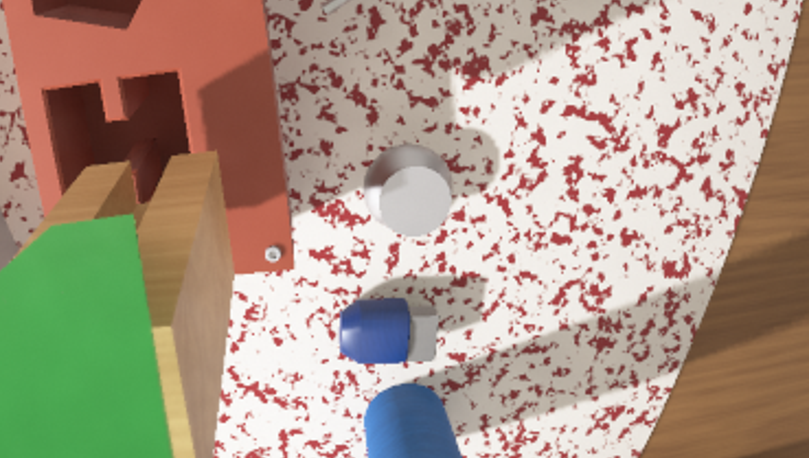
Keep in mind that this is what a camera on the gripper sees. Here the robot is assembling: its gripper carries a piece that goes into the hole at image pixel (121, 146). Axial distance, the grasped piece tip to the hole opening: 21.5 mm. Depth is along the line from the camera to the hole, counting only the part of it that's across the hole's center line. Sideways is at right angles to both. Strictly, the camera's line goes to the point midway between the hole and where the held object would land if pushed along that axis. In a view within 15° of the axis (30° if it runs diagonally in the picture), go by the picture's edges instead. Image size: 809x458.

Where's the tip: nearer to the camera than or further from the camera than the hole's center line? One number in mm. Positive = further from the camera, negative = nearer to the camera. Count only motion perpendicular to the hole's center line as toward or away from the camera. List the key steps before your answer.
Tip at (161, 221), hole at (121, 146)
Gap along the axis ≈ 21.5 mm
Pushed straight in, it lands at (171, 195)
Its miss has a component of 17.7 px further from the camera
Scale that way ≈ 3.51 px/mm
Offset = 17.7 / 3.51 = 5.0 mm
Answer: +5.0
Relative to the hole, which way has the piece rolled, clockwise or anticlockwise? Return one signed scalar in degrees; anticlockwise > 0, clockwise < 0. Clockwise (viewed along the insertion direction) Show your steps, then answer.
Across its tip, its midline runs from (98, 228) to (226, 214)
Matched to the hole, that would run from (98, 228) to (226, 214)
So it's rolled about 0°
Answer: 0
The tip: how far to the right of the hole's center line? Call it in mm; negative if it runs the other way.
+18.4
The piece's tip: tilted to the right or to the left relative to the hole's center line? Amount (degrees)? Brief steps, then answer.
Tip at (161, 221)
20 mm back along its center line: (149, 250)
If it were straight, that would be at (149, 250)
The difference has a component of 0.3 px to the right
At about 4.46 px/mm, that's 0.3 / 4.46 = 0.1 mm
Its back end leans asin(0.1 / 20) = 0° that way
Answer: 0 degrees
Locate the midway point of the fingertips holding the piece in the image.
(115, 328)
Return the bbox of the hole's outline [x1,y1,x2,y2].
[47, 74, 195, 214]
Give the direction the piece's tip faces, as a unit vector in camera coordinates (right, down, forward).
[0.08, -0.33, 0.94]
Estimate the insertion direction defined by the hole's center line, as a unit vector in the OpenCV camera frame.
[0.08, -0.33, 0.94]
